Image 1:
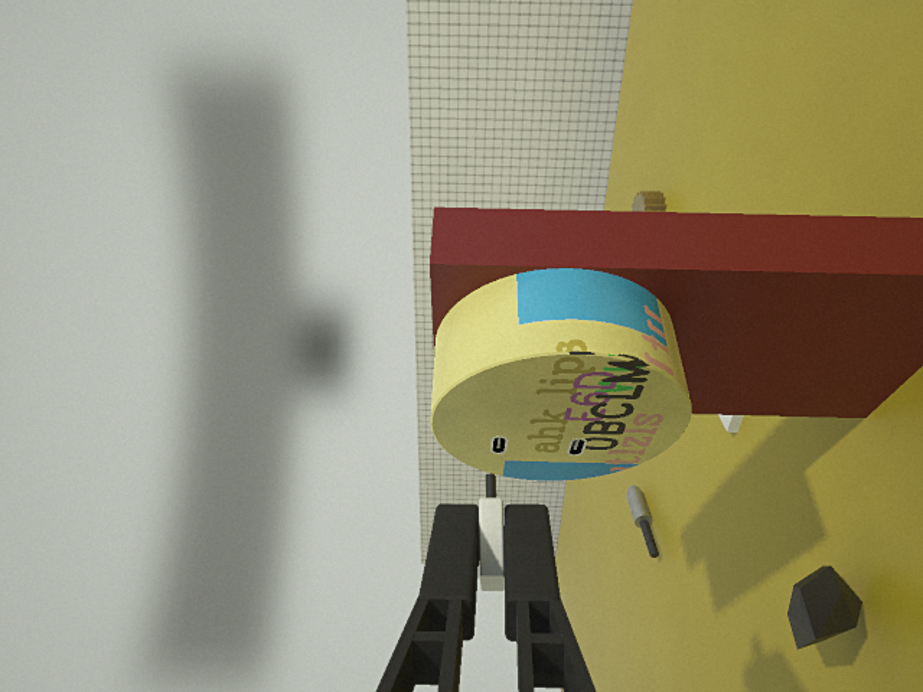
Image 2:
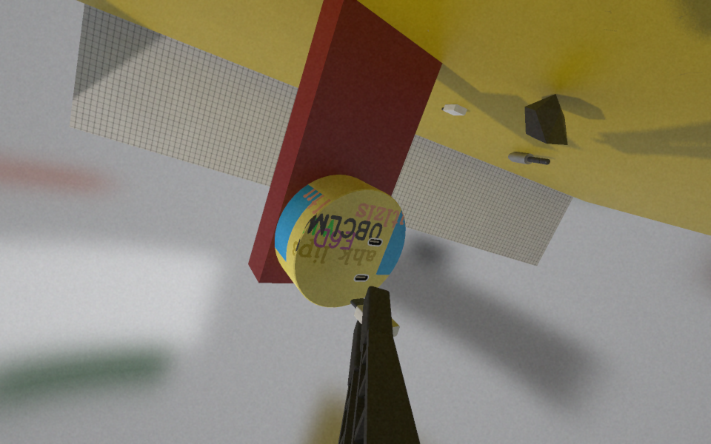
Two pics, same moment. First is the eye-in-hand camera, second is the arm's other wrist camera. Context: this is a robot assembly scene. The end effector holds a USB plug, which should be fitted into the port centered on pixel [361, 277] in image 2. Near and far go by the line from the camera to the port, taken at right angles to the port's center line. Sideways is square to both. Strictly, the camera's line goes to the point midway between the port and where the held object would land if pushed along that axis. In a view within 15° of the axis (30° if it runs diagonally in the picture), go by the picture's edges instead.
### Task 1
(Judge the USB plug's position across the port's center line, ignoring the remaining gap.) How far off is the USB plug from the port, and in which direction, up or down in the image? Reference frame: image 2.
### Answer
9.8 mm down
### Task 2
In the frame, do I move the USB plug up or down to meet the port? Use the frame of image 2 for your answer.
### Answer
up
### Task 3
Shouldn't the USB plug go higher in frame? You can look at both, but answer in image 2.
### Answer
Yes
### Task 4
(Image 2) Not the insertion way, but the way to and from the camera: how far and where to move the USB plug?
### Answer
9.8 mm farther from the camera
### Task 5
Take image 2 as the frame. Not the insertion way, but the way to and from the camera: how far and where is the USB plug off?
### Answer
9.8 mm too close to the camera
